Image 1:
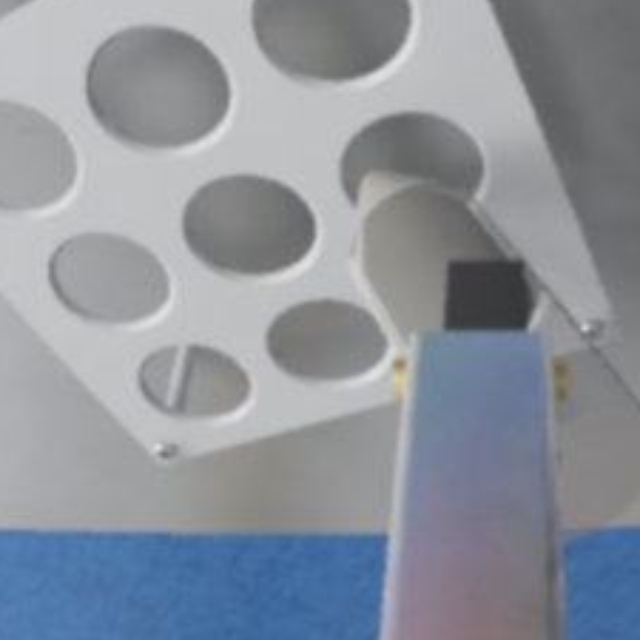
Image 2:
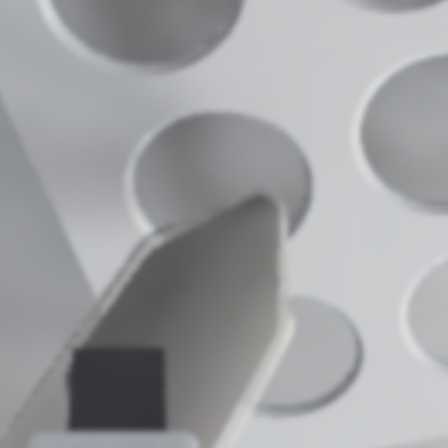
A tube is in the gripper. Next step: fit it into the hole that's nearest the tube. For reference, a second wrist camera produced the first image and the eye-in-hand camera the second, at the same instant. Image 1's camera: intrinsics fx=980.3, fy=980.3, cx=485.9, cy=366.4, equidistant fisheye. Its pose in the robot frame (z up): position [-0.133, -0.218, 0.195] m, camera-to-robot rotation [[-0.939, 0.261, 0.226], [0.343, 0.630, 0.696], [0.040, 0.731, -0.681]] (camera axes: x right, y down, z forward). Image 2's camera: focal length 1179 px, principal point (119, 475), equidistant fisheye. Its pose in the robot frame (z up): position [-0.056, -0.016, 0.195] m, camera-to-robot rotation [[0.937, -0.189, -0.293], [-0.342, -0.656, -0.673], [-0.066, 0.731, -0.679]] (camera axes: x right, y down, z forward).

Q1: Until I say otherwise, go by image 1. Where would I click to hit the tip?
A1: (376, 184)

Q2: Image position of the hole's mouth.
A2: (414, 174)

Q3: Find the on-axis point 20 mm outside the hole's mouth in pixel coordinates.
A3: (413, 238)

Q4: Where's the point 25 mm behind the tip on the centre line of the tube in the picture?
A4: (423, 251)

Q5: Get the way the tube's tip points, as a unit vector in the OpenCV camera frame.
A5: [-0.41, -0.61, 0.68]

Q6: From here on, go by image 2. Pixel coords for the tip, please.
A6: (266, 206)

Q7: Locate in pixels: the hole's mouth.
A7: (219, 189)

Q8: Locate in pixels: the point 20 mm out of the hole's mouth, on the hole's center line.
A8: (219, 264)

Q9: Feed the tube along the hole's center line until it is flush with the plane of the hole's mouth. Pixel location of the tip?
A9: (265, 194)

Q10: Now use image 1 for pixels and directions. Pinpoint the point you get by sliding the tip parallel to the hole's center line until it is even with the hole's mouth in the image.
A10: (377, 174)

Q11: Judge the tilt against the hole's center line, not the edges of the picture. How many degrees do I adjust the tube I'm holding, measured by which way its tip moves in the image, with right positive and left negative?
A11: 21°

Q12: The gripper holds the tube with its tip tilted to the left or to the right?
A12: The tip is tilted to the left.

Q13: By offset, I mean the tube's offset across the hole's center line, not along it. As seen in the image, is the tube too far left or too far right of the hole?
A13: Too far left

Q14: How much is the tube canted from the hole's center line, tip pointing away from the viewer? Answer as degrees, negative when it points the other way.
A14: 7
